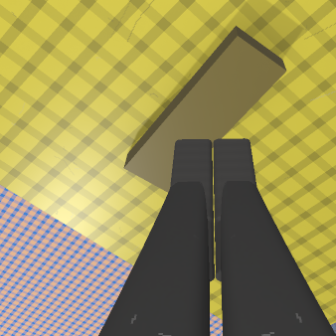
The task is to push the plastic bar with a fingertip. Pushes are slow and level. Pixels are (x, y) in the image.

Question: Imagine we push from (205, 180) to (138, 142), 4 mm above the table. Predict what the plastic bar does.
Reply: It slides, and turns clockwise by about 35° (seen from above).

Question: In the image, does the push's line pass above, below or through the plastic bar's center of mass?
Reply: Below it

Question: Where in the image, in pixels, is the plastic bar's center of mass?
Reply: (199, 116)
